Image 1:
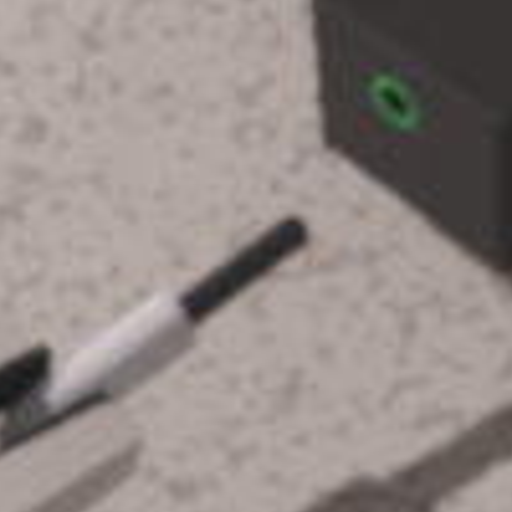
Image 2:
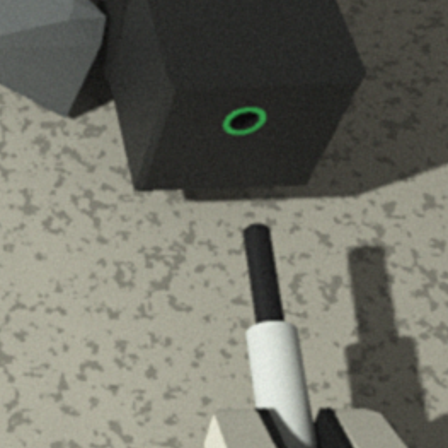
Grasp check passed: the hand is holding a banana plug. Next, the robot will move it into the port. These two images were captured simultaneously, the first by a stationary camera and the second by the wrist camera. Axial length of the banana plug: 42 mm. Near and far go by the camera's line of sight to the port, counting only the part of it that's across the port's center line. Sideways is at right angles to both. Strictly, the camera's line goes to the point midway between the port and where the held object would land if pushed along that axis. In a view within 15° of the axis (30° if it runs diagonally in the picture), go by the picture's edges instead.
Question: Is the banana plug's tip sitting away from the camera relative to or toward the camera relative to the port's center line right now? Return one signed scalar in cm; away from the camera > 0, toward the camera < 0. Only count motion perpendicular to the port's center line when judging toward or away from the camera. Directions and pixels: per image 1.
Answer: 0.63

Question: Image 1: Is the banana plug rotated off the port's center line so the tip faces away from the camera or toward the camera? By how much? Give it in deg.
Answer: toward, 6 degrees

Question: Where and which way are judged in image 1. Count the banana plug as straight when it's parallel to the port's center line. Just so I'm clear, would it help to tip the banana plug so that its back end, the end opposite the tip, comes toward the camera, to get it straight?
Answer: Yes

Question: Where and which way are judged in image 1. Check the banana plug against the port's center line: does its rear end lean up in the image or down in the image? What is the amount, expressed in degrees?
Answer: up, 3 degrees

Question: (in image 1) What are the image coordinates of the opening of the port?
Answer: (394, 102)

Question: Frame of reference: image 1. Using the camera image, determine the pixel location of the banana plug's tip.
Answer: (302, 225)

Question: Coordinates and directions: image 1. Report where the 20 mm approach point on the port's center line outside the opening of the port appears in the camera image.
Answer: (268, 207)

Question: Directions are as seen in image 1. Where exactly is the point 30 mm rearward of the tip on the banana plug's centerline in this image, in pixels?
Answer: (92, 383)

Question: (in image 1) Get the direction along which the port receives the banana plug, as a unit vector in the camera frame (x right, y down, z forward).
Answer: [0.65, -0.61, 0.44]

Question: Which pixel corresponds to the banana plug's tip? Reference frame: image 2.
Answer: (255, 227)

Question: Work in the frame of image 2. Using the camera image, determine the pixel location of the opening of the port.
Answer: (244, 121)

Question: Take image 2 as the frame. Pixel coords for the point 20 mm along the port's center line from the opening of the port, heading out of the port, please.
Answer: (277, 223)

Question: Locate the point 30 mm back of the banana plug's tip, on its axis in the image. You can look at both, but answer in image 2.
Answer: (283, 408)

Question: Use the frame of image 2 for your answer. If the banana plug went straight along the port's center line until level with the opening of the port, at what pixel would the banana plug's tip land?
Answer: (232, 150)

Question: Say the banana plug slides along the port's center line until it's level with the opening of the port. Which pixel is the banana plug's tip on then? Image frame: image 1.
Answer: (398, 144)
